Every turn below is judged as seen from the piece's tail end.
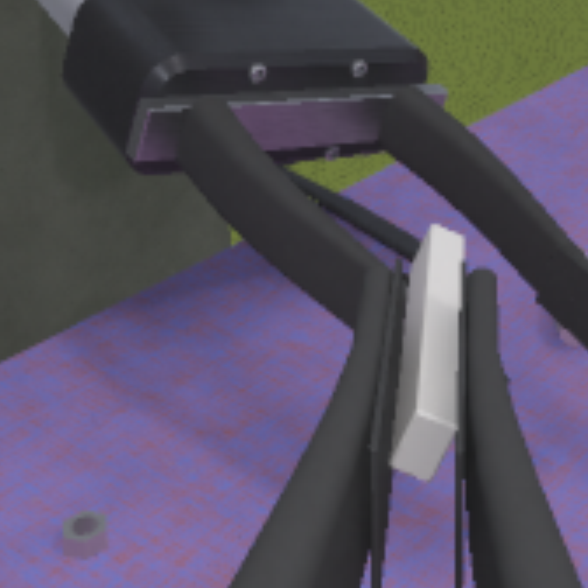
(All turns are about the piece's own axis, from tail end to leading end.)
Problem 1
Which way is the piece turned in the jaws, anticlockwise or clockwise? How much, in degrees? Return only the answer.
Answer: Clockwise, 24 deg
